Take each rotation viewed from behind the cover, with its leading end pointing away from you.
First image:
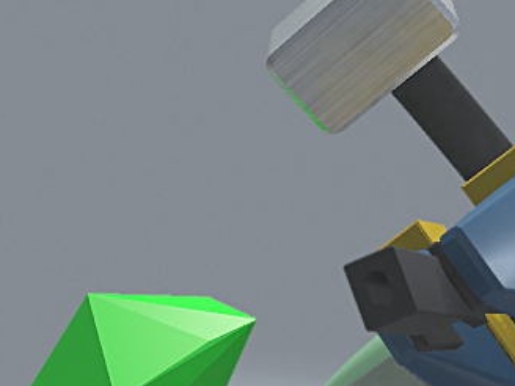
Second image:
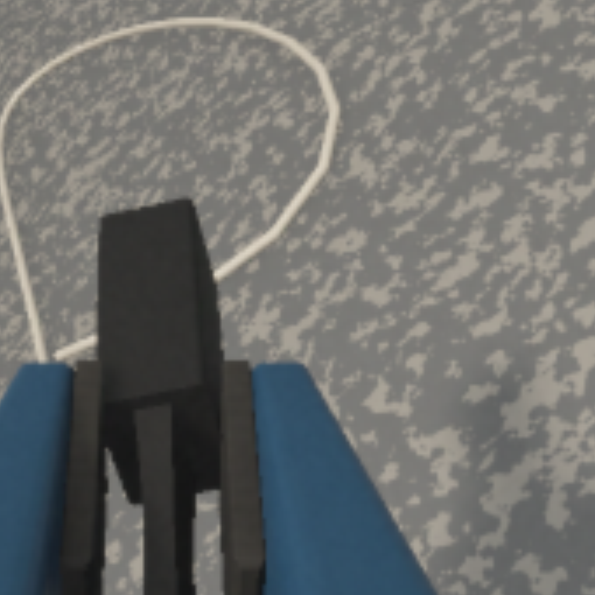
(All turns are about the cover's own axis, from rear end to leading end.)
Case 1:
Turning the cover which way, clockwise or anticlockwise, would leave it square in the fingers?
clockwise
